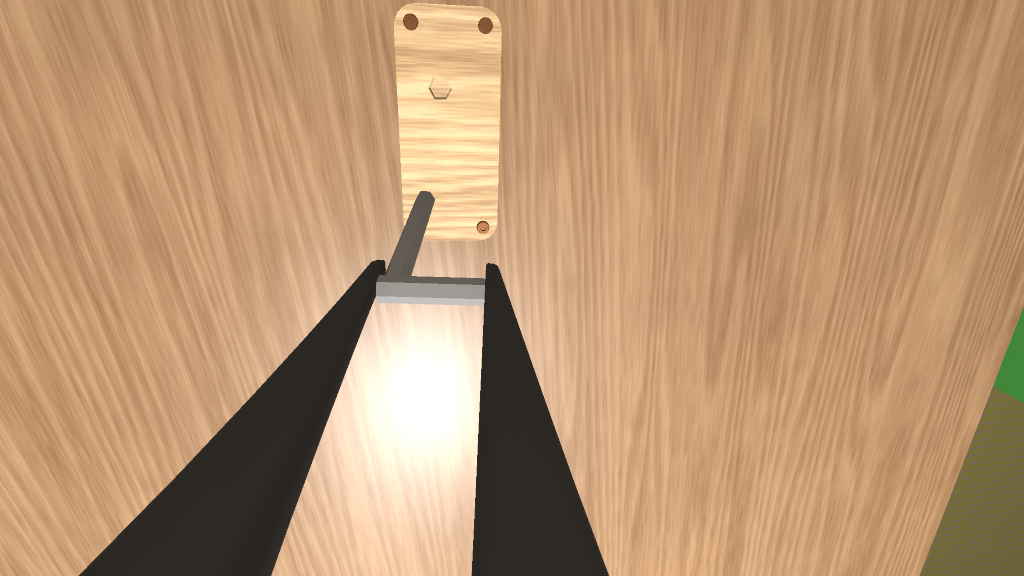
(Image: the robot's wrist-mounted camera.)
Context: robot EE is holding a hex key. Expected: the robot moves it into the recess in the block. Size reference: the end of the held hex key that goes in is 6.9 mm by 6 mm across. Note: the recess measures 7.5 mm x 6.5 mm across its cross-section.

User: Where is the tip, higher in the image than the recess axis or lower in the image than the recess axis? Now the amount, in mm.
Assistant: Lower, 37.2 mm

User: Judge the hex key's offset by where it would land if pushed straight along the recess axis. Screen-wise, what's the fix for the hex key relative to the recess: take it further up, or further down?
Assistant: Take it further up on the screen.

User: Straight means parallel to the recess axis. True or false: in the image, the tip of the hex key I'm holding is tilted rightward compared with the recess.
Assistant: True

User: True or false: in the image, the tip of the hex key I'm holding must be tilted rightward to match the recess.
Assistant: False

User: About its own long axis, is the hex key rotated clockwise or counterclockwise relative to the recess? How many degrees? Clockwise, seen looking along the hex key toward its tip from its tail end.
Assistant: 0°

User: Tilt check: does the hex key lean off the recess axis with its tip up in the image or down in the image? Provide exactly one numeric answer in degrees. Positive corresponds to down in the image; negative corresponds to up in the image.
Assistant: -7

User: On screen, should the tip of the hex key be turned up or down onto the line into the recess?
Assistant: down
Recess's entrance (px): x=440, y=88
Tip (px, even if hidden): x=425, y=198
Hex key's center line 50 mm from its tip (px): x=403, y=261
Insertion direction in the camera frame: [-0.12, -0.39, 0.91]
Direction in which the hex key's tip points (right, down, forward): [-0.02, -0.50, 0.87]

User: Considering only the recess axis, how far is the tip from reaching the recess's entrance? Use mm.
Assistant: Hard to tell from nearly end-on: about 0 to 9 mm. A look from the side would settle it.
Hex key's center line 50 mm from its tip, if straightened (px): x=418, y=240
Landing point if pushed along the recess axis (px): x=426, y=196
